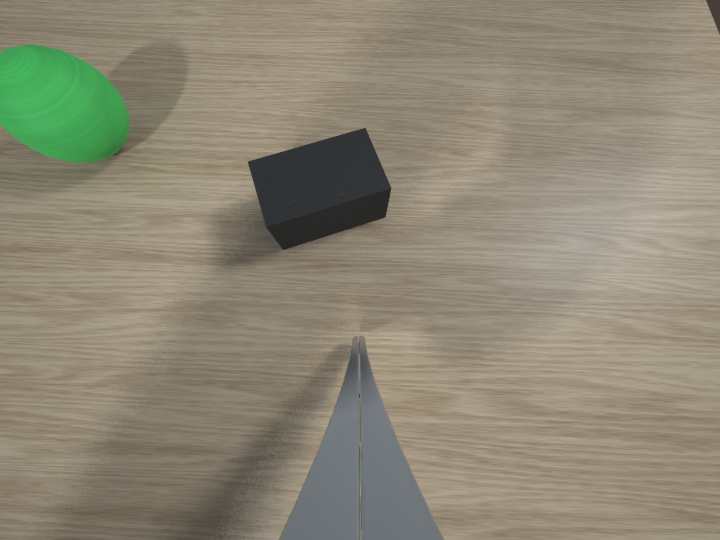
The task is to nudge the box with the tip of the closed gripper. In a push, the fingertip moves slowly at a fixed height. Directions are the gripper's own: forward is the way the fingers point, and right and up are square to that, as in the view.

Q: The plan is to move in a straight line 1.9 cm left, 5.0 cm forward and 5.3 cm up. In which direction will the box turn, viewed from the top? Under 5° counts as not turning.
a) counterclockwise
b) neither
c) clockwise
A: b
